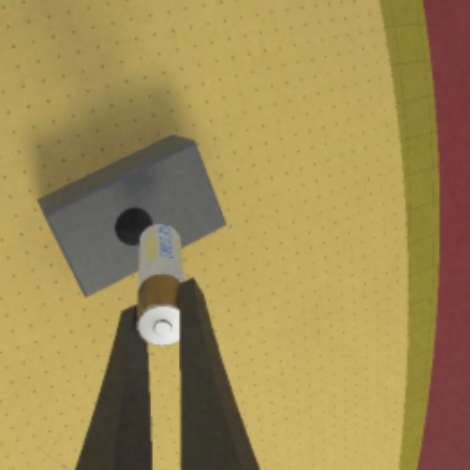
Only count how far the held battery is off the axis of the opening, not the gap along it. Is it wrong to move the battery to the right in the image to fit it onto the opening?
Yes
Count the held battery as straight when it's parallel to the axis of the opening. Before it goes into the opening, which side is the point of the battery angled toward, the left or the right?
It's angled toward the right.
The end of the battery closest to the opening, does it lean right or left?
It leans right.
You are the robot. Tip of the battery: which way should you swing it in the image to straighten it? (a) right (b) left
b
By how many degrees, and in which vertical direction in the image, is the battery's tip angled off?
11° up
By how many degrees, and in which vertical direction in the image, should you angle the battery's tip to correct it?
11° down
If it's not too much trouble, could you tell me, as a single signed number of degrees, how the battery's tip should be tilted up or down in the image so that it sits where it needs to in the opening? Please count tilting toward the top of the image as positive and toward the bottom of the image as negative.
-11°
